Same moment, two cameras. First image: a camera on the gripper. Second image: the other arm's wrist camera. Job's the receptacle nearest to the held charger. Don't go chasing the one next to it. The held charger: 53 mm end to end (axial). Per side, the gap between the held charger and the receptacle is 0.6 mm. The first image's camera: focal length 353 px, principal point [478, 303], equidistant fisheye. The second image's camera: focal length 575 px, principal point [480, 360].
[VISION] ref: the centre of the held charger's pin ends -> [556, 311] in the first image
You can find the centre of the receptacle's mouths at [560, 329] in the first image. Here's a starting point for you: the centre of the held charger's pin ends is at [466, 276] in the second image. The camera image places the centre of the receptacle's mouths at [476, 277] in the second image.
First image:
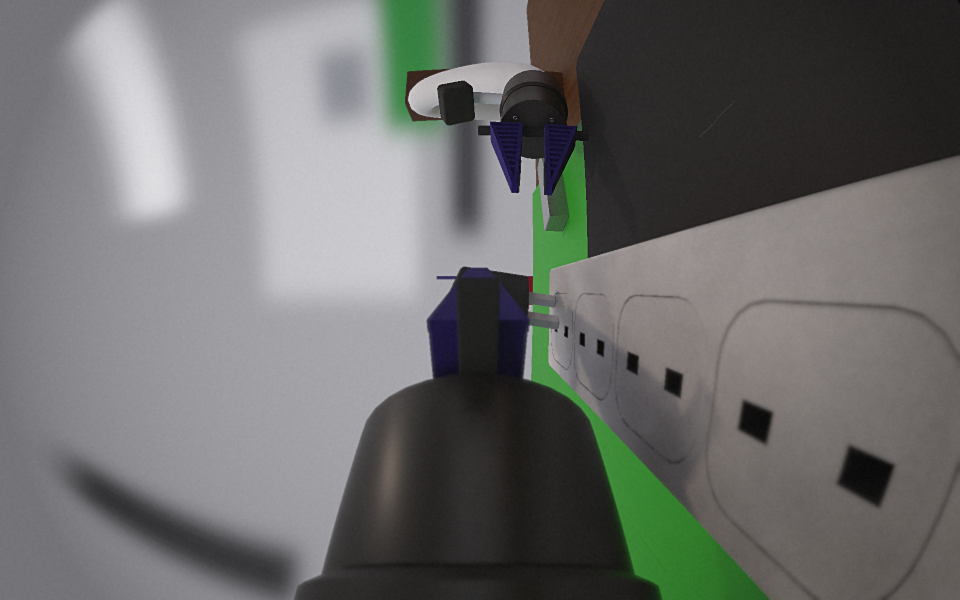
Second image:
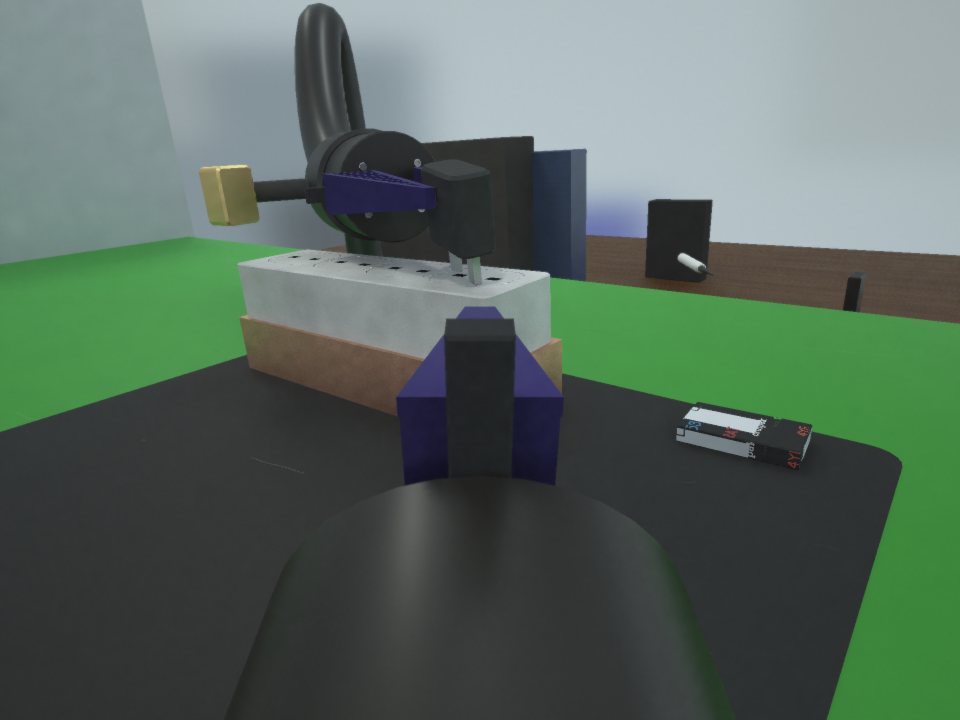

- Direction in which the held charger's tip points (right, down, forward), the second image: [0.09, 0.87, 0.49]

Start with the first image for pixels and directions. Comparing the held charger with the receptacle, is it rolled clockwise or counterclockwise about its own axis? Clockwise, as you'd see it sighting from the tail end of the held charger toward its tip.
Clockwise

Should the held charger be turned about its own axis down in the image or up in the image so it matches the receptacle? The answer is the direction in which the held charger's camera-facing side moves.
Up
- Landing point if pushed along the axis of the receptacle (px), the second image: [466, 280]
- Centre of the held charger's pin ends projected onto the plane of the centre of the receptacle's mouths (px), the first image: [560, 311]

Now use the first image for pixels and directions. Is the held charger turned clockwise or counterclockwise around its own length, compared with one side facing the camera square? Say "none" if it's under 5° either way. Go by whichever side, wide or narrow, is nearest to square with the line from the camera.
Clockwise

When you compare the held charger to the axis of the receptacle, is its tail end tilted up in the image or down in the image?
Up

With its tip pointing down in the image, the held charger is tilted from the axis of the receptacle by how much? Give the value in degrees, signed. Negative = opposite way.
9
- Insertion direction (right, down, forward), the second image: [0.06, 0.94, 0.35]
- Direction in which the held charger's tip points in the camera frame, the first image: [0.99, 0.15, -0.06]
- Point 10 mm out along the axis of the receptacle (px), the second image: [475, 257]
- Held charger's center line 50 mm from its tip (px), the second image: [454, 174]
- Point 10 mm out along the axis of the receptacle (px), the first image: [541, 329]
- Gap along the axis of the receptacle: 2.1 mm

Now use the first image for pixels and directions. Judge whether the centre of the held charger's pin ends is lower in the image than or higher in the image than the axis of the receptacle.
Higher

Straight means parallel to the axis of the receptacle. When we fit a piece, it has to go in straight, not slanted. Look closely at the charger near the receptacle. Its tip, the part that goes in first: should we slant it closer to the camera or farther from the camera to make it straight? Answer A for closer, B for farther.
B

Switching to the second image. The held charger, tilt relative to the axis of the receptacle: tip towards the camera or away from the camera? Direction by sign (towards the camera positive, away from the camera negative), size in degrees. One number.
-9

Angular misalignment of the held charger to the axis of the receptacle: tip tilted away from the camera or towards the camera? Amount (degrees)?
Away, 9°
